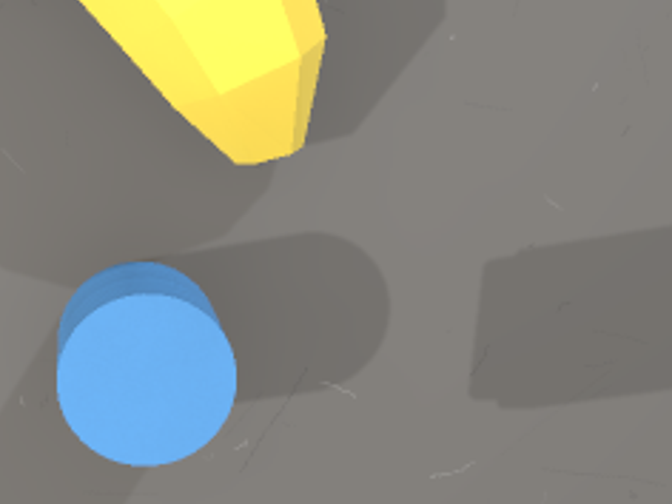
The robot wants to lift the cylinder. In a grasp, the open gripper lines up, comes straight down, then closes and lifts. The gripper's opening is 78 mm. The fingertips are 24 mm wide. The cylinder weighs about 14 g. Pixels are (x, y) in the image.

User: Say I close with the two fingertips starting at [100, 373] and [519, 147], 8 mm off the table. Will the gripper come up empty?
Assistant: Yes
